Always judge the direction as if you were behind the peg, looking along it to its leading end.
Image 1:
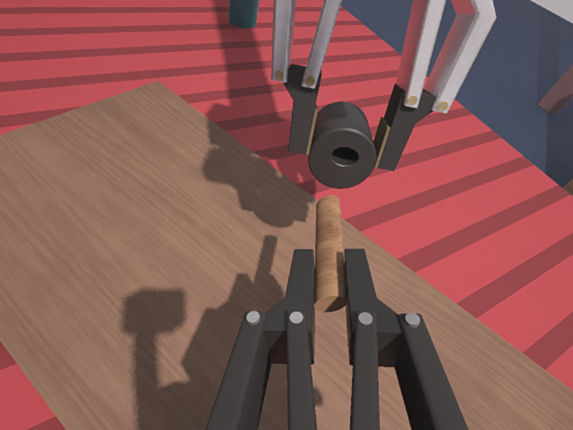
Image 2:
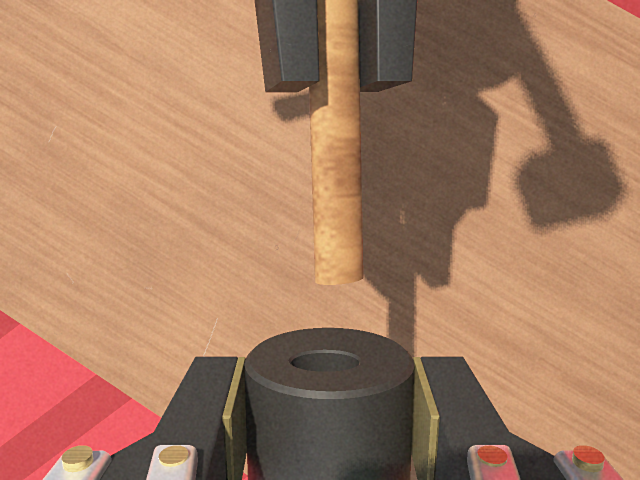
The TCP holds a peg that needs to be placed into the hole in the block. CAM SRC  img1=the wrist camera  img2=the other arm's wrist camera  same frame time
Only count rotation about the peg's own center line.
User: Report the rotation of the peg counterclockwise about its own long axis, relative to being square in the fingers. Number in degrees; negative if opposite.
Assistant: +28.3
